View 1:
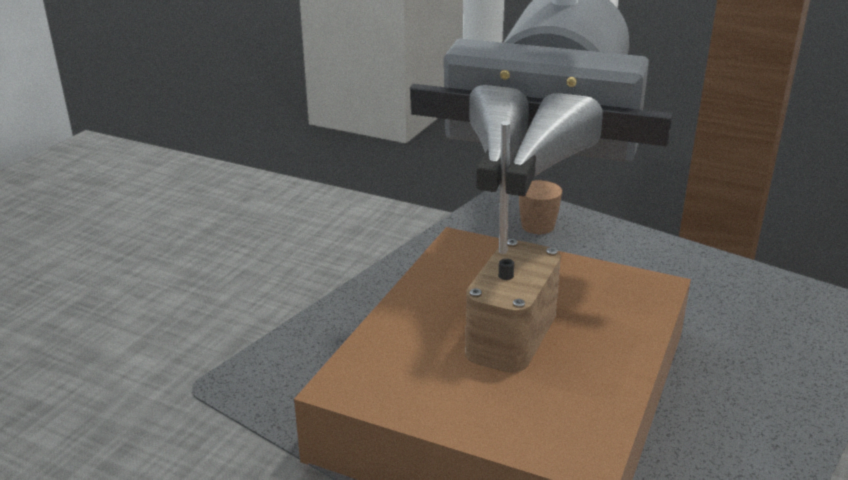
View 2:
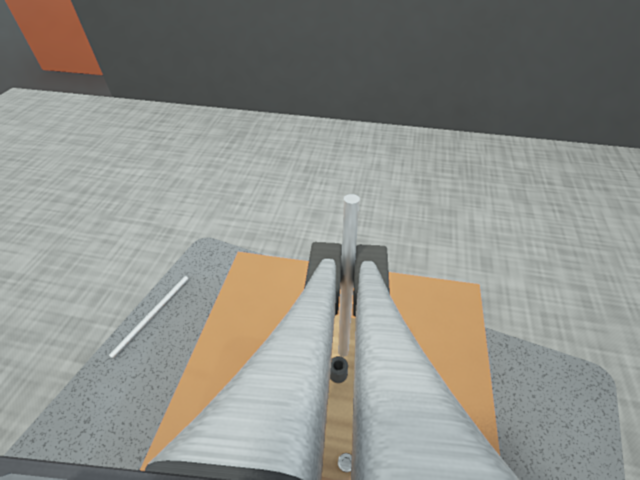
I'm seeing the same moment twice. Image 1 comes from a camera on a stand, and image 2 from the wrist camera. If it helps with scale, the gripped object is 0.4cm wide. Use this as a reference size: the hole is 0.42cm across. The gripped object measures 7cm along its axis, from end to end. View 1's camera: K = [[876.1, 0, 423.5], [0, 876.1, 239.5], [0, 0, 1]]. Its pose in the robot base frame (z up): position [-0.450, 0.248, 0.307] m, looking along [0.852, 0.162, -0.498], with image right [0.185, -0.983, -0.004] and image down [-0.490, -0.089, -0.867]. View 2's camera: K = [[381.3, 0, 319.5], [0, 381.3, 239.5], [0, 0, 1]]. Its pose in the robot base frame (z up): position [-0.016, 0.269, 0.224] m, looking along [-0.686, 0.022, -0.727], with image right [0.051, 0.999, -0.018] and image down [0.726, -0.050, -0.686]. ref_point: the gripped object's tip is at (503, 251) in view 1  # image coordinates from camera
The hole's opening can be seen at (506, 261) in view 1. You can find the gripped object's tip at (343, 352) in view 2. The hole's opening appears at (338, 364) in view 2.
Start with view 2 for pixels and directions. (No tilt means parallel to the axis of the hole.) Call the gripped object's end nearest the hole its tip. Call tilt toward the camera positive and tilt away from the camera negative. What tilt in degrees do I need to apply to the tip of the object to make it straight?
-6°
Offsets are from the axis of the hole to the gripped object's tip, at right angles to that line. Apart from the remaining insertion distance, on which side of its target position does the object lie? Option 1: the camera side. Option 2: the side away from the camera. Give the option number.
2
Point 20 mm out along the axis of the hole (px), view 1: (508, 226)
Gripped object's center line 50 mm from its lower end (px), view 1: (504, 162)
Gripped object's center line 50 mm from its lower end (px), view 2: (348, 255)
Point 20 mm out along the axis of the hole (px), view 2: (339, 339)
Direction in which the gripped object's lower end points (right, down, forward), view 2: [0.01, 0.75, 0.66]
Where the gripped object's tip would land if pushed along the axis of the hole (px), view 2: (342, 360)
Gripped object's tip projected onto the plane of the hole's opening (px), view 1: (502, 263)
